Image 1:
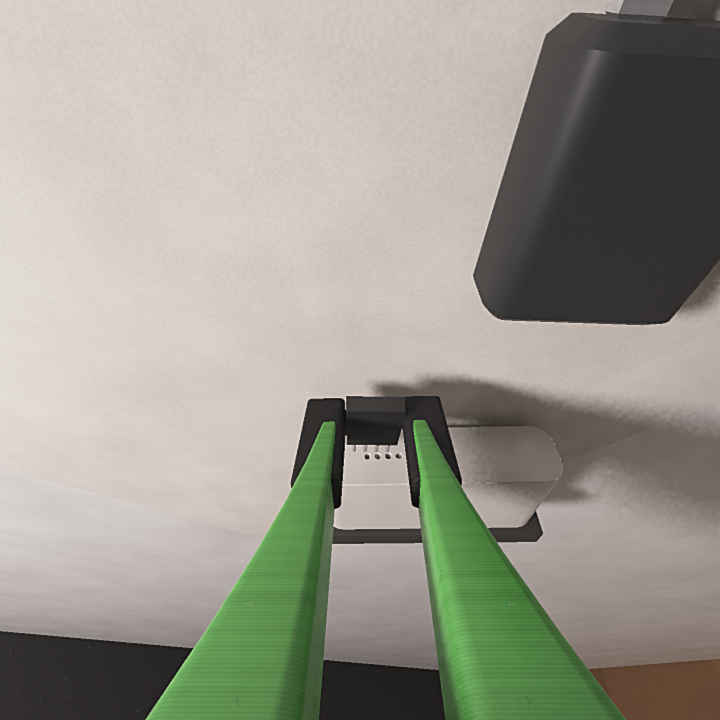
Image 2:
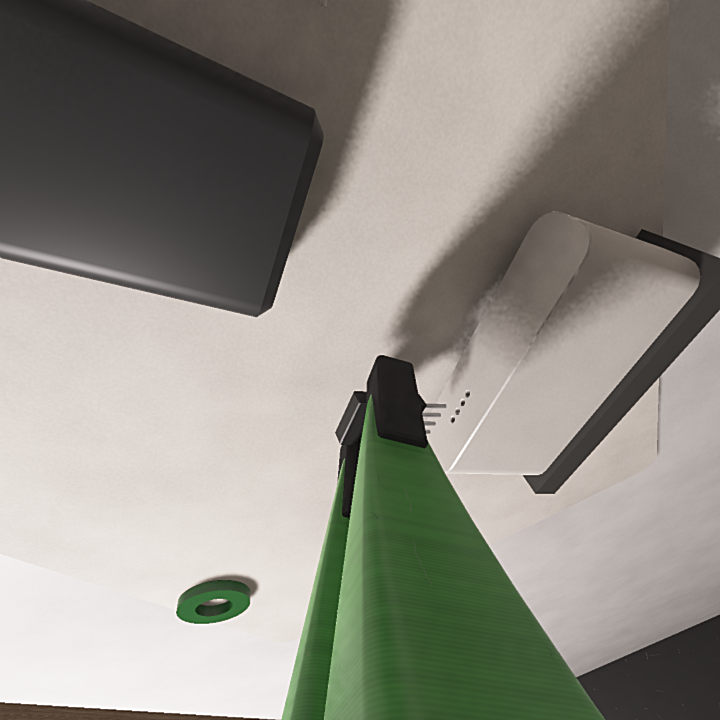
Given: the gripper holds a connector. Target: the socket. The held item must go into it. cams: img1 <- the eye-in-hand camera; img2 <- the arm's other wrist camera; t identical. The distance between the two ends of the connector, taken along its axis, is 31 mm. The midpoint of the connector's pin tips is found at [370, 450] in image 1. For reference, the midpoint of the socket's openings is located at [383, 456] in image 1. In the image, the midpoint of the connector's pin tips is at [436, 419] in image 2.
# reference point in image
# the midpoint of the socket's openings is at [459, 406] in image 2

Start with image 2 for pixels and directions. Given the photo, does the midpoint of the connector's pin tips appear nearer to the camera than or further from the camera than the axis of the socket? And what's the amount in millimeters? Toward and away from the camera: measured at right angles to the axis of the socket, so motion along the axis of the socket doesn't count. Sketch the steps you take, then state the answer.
Image 2: tip at [436, 419], socket at [459, 406]
Image 1: tip at [370, 450], socket at [383, 456]
Let g be the gap along the axis, d the offset away from image 2's camera, and s the offset downward in image 2
s ≈ 4.3 mm
In image 2 it looks 6.4 mm out along the axis: 0.81 g + 0.59 d - 0.01 s = 6.4
In image 1 it looks -4.1 mm across the axis (right is positive): -0.68 d - 0.73 s = -4.1
Solving: g = 6.9 mm, d = 1.4 mm
Answer: further, 1.4 mm
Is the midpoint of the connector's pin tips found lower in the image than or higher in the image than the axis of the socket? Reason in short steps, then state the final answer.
Tip at [436, 419], socket at [459, 406]
Gap along the axis ≈ 7.0 mm
Pushed straight in, it lands at [456, 420]
Its miss has a component of 14.2 px toward the bottom of the picture
Scale that way ≈ 3.3 px/mm
Offset = 14.2 / 3.3 = 4.3 mm
Answer: lower
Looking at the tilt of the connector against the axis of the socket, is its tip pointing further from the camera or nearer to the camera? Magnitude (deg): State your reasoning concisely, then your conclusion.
Tip at [436, 419]
30 mm back along its center line: [348, 418]
If it were straight, that would be at [342, 411]
The difference has a component of 5.8 px nearer to the camera
At about 1.25 px/mm, that's 5.8 / 1.25 = 4.6 mm
Its rear end leans asin(4.6 / 30) = 9° that way, so its tip points further from the camera
Answer: further, 9 degrees
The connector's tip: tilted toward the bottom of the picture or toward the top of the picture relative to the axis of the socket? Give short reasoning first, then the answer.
Tip at [436, 419]
30 mm back along its center line: [348, 418]
If it were straight, that would be at [342, 411]
The difference has a component of 5.5 px toward the bottom of the picture
At about 3.8 px/mm, that's 5.5 / 3.8 = 1.4 mm
Its rear end leans asin(1.4 / 30) = 3° that way, so its tip points toward the top of the picture
Answer: up
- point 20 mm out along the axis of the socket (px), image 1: [383, 421]
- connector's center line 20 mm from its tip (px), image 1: [373, 422]
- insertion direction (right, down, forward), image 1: [0.04, 0.69, 0.72]
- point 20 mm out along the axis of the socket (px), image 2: [401, 401]
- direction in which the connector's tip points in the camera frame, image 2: [0.86, 0.09, 0.50]
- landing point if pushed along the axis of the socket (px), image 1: [370, 460]
